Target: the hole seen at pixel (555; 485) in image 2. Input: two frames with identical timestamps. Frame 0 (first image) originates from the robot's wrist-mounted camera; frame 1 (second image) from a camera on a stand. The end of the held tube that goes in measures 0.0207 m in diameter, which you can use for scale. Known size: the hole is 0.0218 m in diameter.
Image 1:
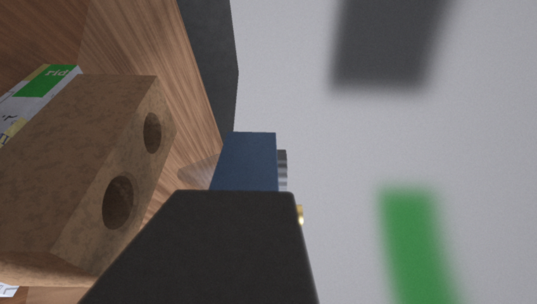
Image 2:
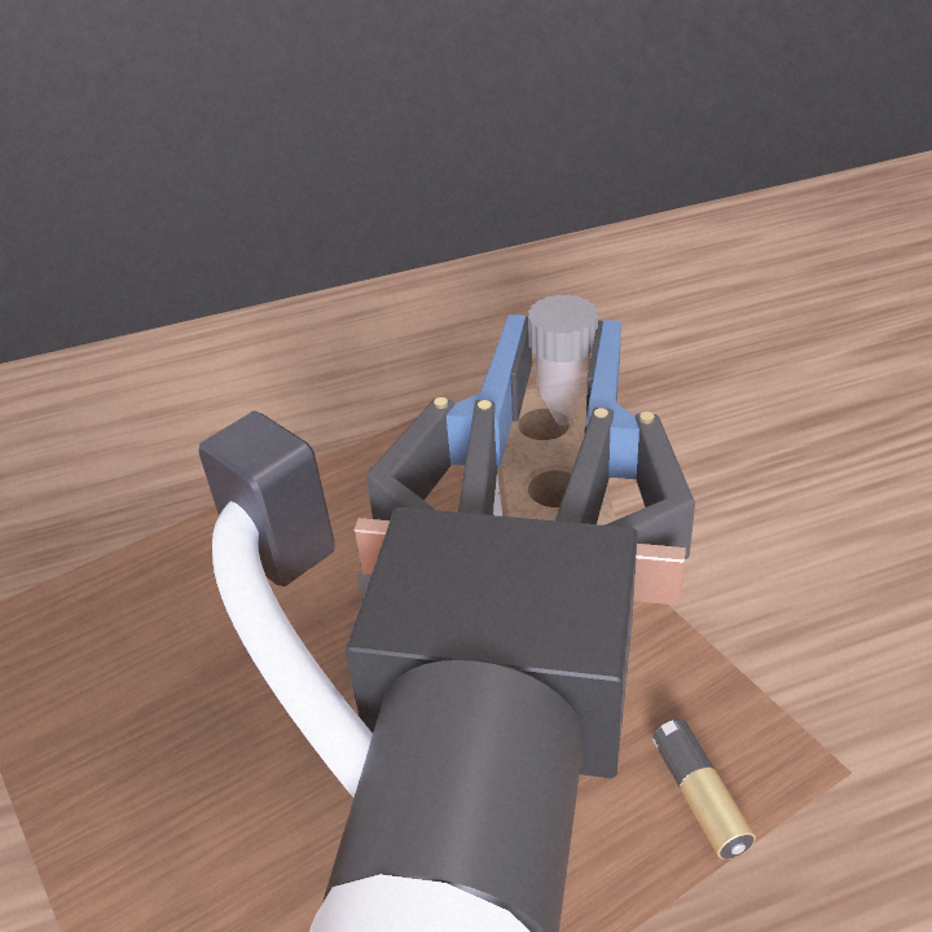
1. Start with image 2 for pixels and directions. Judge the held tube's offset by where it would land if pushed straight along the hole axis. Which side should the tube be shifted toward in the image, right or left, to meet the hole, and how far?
Left, 3.0 mm

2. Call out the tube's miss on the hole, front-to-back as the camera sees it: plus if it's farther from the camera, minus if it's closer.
+19.2 mm
